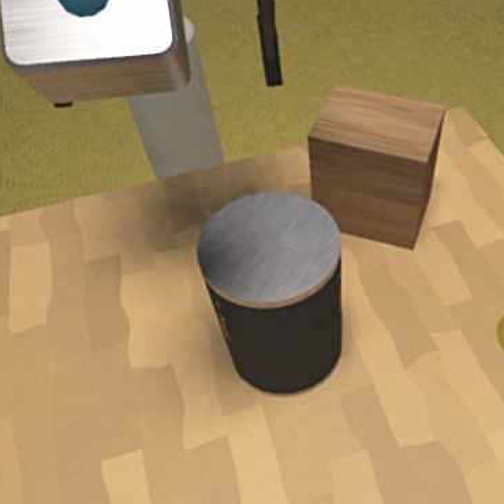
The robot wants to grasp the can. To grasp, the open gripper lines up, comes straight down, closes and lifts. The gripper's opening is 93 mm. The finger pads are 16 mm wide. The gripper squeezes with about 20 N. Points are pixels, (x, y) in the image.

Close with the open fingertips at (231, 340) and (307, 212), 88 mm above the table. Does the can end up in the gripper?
Yes.
